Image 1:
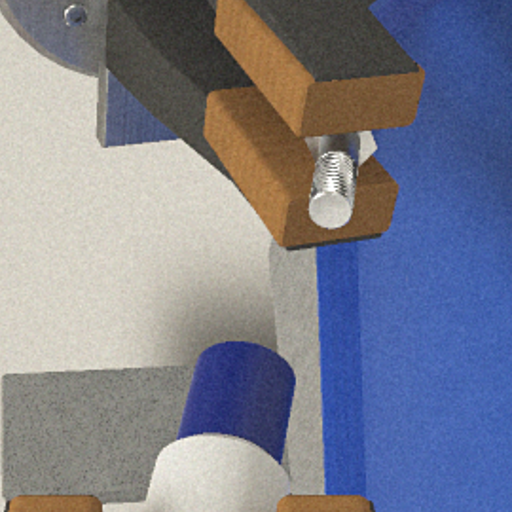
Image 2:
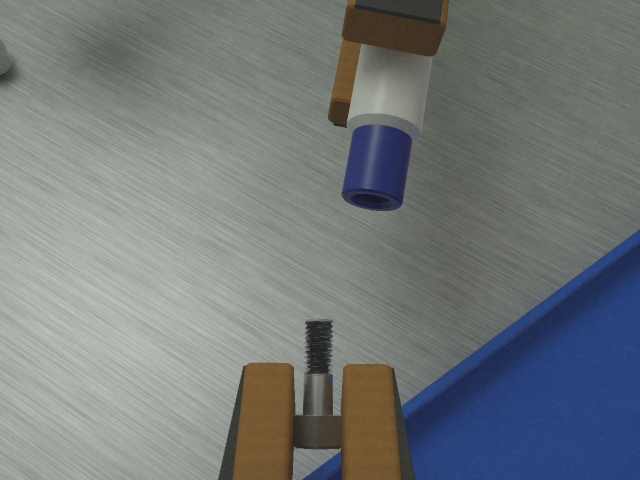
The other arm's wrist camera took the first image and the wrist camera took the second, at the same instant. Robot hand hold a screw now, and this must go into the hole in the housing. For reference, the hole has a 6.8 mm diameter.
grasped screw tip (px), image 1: (330, 211)
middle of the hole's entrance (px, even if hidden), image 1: (246, 372)
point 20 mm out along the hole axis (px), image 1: (271, 258)
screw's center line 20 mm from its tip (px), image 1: (341, 136)
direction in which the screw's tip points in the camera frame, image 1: [-0.18, 0.58, -0.79]
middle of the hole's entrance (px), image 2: (371, 201)
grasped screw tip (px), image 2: (319, 320)
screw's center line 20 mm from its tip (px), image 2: (317, 423)
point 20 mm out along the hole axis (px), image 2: (354, 299)
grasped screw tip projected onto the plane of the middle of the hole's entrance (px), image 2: (340, 205)
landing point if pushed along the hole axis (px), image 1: (305, 350)
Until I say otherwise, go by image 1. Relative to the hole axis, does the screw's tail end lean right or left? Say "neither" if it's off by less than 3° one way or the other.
neither
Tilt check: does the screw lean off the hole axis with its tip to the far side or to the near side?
near side
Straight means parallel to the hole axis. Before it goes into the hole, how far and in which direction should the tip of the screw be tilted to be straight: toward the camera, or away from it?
10° away from the camera
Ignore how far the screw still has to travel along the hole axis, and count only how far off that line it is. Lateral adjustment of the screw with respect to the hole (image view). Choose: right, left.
Left
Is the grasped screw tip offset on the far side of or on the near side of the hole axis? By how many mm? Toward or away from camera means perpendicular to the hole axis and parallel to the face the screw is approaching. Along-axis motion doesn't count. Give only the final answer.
near side, 6.3 mm
